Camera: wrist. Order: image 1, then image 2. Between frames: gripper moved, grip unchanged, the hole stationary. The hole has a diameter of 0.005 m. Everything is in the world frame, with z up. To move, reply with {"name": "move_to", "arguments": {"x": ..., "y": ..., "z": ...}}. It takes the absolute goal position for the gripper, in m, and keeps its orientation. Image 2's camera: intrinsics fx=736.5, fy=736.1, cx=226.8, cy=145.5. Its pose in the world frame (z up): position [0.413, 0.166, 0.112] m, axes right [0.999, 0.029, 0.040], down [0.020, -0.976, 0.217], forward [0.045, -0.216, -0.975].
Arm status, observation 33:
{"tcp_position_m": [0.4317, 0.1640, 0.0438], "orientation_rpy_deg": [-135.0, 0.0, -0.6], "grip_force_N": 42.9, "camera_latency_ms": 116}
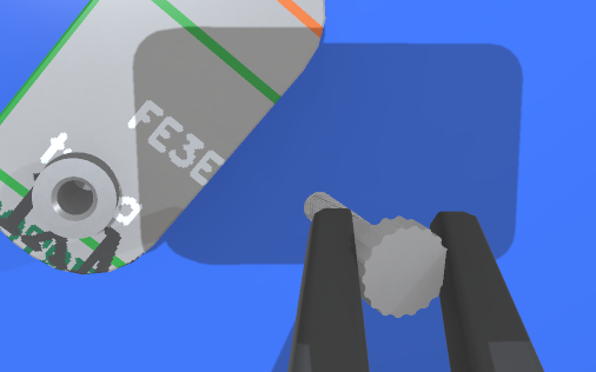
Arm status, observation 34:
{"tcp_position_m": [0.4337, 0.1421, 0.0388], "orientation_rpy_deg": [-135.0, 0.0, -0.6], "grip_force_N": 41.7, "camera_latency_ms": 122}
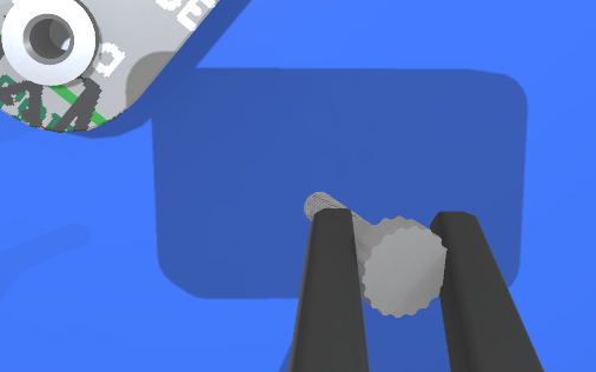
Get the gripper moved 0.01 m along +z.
{"name": "move_to", "arguments": {"x": 0.4337, "y": 0.1421, "z": 0.0488}}

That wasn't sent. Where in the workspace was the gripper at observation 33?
[0.4317, 0.1640, 0.0438]
